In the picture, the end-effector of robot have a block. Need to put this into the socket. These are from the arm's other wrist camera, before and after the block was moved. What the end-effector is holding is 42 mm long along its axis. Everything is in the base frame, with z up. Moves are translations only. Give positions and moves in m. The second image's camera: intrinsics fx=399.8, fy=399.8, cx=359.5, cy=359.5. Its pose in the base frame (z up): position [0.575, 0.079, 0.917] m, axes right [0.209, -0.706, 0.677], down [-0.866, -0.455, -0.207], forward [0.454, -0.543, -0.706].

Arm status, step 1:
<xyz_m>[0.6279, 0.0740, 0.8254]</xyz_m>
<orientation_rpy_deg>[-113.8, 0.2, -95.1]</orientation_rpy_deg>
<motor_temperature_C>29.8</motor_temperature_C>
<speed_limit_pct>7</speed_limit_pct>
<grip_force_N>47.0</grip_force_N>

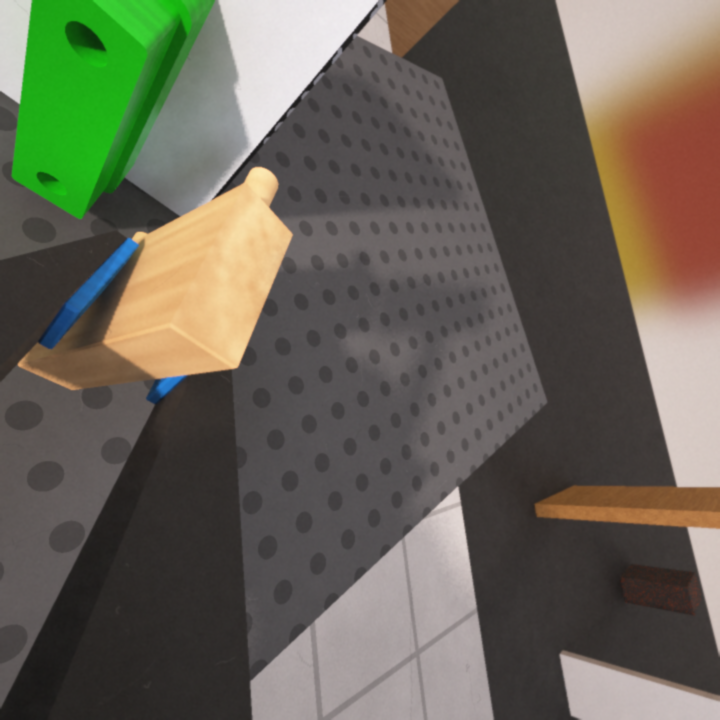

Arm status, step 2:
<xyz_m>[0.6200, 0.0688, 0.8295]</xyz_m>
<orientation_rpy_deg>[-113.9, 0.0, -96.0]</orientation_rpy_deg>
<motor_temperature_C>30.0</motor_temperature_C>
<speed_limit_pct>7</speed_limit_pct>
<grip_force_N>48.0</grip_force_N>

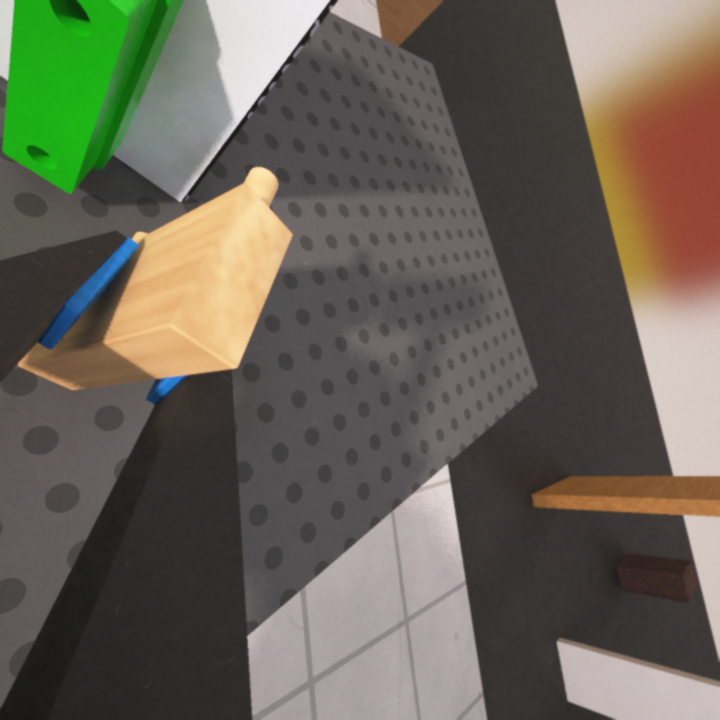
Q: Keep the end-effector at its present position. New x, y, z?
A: [0.6200, 0.0688, 0.8295]
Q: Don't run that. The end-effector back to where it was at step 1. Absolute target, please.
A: [0.6279, 0.0740, 0.8254]
